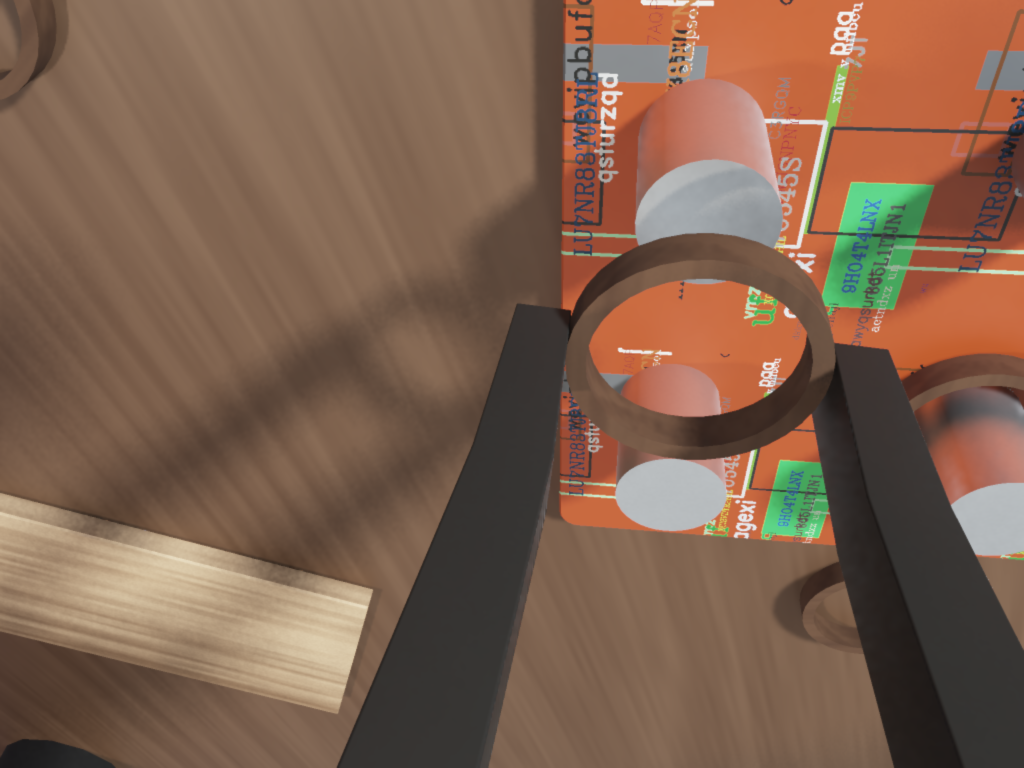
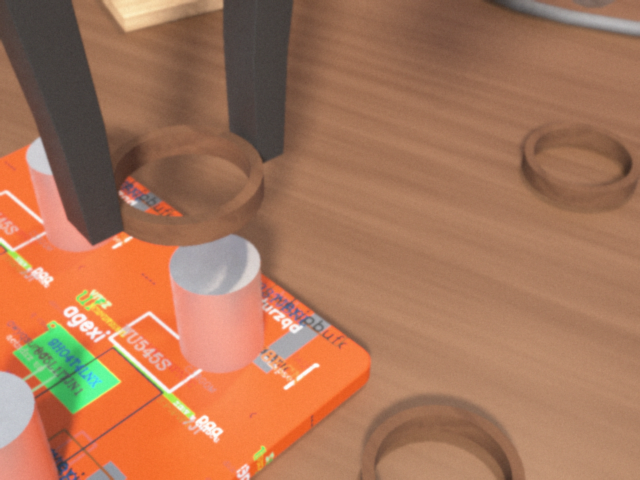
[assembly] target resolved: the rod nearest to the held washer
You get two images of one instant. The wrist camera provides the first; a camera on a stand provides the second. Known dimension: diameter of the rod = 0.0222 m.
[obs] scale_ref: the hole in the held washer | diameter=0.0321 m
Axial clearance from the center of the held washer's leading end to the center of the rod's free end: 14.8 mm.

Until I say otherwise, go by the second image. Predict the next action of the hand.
Move the held washer 5 mm right and 9 mm closer to the camera. Then guide it straight on.

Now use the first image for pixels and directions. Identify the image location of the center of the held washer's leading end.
[695, 340]

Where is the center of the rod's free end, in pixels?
[707, 225]

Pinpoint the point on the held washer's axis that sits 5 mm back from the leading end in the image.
[696, 361]

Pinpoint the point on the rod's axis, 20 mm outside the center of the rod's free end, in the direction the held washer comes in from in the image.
[713, 303]

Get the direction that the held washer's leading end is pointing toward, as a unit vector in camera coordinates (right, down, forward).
[0.12, -0.67, 0.73]

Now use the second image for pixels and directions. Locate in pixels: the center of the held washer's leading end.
[185, 194]

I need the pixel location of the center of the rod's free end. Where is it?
[214, 263]

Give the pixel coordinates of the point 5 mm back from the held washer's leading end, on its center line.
[183, 177]

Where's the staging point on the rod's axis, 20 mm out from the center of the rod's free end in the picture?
[208, 200]

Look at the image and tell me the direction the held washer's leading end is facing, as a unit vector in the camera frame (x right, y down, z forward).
[-0.01, 0.74, 0.67]

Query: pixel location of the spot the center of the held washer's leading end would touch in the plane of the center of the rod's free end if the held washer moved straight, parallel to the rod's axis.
[190, 239]

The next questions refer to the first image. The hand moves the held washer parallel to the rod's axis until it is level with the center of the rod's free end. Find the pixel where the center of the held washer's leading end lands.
[692, 282]

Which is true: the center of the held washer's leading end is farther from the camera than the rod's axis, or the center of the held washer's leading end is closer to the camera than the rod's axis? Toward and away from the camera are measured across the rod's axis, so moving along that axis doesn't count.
farther
